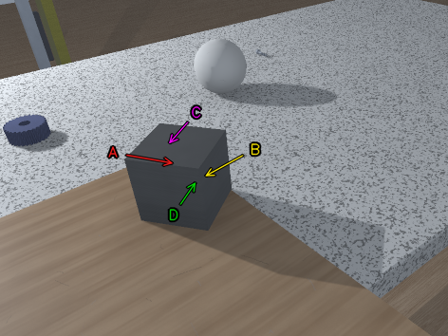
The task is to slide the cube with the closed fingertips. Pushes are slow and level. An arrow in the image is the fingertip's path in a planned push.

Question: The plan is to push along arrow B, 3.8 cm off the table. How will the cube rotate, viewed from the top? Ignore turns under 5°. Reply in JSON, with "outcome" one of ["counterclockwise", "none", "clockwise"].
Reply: {"outcome": "clockwise"}
